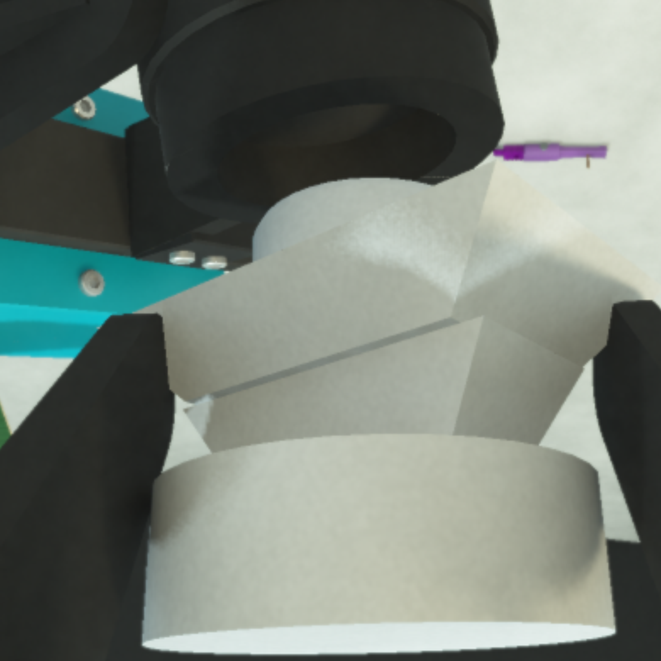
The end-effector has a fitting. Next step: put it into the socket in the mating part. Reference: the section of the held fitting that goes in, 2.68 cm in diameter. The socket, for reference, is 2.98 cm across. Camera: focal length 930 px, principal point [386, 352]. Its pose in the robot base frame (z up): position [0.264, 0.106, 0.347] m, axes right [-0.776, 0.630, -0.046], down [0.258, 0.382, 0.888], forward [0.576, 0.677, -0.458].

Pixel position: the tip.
[370, 236]

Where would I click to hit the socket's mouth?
[338, 161]

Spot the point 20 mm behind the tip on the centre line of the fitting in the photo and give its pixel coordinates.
[374, 402]

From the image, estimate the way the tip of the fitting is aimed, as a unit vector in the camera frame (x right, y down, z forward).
[-0.03, -0.94, 0.35]

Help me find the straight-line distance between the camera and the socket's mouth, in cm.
11.8 cm

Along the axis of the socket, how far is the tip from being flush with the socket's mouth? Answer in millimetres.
12.2 mm

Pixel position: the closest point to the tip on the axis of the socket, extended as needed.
[355, 254]

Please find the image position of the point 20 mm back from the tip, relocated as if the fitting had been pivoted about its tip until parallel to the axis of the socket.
[403, 406]

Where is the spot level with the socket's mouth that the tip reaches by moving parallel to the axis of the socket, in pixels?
[352, 138]

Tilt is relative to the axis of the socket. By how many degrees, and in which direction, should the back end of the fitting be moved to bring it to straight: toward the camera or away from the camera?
10°, away from the camera

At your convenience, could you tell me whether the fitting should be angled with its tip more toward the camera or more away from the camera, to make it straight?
Toward

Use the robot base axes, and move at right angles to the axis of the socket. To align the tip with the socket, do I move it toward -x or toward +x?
+x

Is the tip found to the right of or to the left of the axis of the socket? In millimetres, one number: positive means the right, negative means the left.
+2.2

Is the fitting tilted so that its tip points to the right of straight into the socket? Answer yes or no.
yes

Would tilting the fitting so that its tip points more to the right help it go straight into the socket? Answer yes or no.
no

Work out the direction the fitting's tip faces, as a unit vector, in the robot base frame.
[-0.02, -0.14, -0.99]

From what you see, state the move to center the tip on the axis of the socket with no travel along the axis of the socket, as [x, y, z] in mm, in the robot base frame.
[5.3, 3.4, -1.3]

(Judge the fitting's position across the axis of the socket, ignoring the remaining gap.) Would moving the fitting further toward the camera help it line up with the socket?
No

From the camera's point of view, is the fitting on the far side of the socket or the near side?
The near side
